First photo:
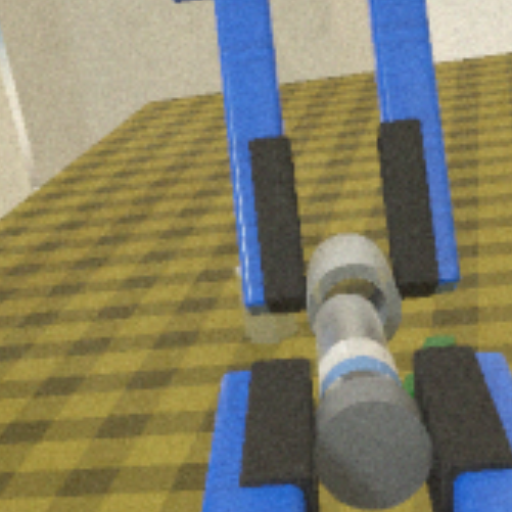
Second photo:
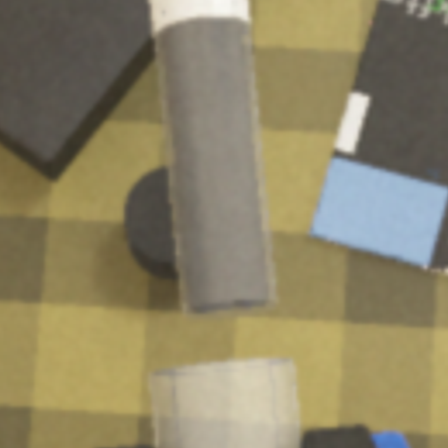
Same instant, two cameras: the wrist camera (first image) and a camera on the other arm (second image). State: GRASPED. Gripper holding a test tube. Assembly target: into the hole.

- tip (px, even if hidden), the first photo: (347, 324)
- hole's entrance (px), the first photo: (354, 310)
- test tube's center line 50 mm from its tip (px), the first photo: (361, 395)
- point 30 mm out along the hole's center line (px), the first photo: (361, 346)
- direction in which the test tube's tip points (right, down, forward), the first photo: [0.04, -0.30, 0.95]
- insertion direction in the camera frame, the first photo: [0.05, -0.30, 0.95]
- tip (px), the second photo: (230, 314)
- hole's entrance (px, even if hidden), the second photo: (221, 367)
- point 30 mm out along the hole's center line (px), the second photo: (200, 146)
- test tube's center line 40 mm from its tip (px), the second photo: (200, 21)
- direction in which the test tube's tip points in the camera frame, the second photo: [0.10, 0.99, 0.02]
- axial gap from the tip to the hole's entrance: 7 mm
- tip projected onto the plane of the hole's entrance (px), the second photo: (235, 366)
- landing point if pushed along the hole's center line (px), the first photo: (345, 316)
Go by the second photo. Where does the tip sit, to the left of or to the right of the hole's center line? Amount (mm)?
right, 2 mm
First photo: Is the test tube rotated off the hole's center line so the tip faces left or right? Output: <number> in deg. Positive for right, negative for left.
-1
